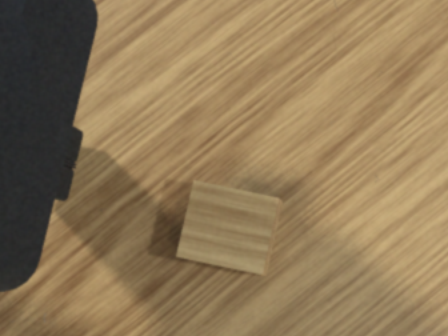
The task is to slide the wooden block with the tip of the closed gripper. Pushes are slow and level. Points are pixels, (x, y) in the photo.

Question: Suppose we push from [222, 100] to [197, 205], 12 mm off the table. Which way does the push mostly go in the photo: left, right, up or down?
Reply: down

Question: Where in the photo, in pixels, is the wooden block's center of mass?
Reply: [230, 228]

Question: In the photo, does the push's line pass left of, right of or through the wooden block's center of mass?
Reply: Left of it

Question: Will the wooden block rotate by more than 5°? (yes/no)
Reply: yes
